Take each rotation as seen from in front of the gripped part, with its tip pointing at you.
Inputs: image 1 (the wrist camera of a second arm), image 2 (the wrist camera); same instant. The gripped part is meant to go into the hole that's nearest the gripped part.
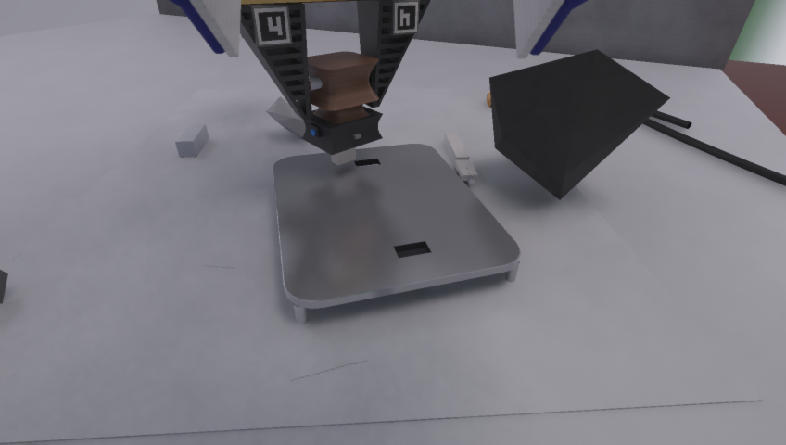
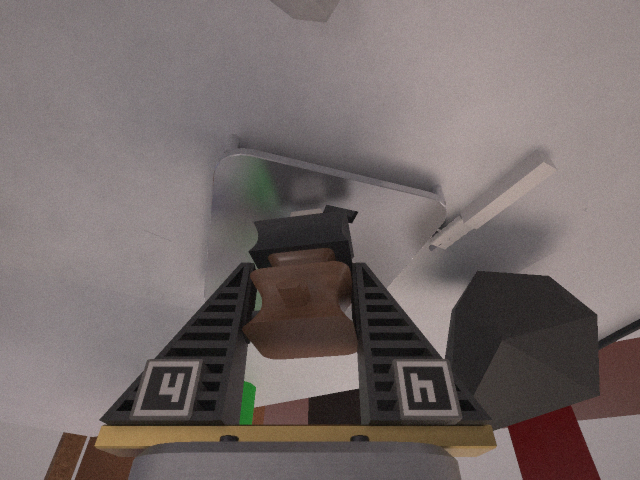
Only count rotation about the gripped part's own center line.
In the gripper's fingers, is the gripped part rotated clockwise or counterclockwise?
clockwise
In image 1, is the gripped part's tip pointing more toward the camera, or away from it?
away
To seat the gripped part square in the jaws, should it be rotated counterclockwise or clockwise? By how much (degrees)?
counterclockwise, 10°
